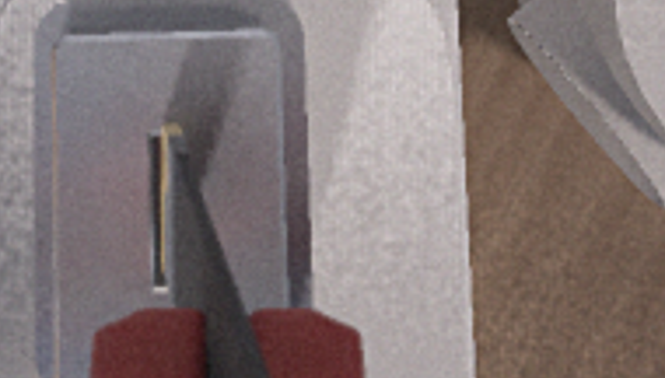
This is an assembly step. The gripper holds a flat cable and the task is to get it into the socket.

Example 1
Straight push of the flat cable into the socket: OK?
No. Swing the flat cable's tail end 6° to the left, pivoting on its tip. Move the flat cable 1.4 mm toward the bottom of the picture. Then guide it straight in.
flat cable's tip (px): [170, 191]
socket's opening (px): [169, 211]
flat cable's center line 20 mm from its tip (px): [193, 273]
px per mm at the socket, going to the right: 14.0
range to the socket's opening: 10.4 cm
